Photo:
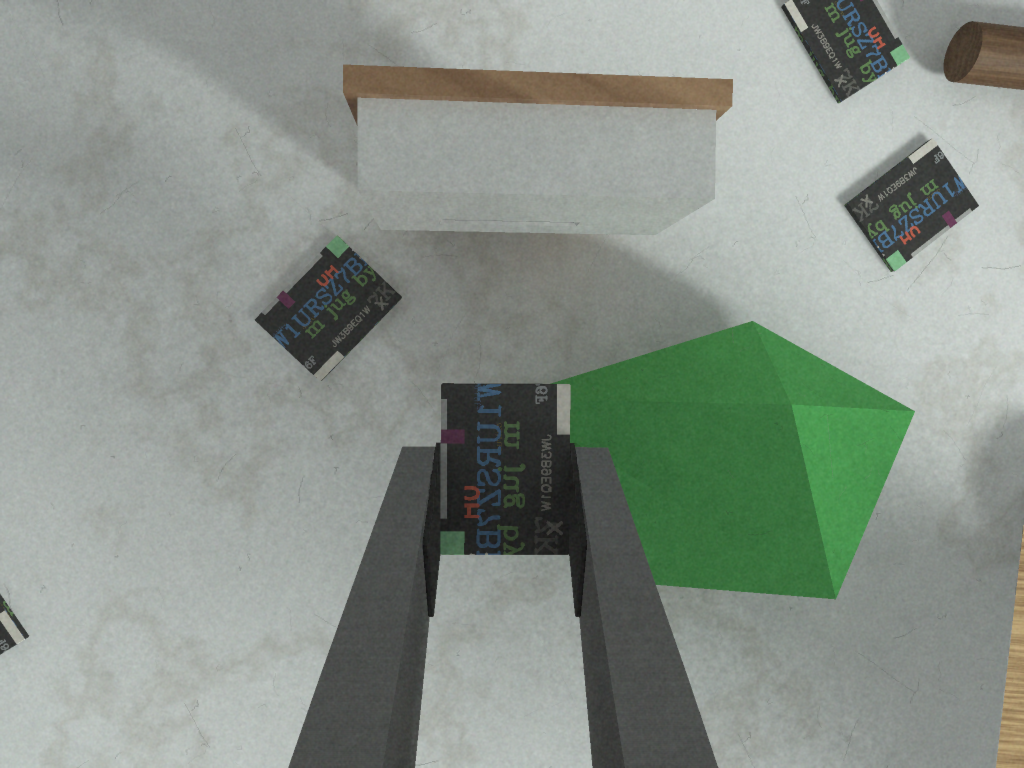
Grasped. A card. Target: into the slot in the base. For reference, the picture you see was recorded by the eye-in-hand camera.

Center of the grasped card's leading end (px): (505, 383)
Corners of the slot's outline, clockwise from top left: (442, 220), (576, 222), (574, 225), (442, 223)
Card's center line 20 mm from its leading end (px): (505, 490)
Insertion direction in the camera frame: [0.01, -1.00, -0.03]
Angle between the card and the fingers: 59°
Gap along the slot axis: 30.0 mm
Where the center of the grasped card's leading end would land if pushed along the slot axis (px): (506, 222)
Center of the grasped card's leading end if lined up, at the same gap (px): (508, 383)
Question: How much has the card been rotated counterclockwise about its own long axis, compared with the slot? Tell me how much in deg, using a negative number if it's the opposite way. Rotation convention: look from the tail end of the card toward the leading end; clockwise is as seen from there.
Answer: 4
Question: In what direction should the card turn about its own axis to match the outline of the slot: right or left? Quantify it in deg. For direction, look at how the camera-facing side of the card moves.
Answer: 4° right
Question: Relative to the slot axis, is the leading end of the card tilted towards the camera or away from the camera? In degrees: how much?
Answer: 0°
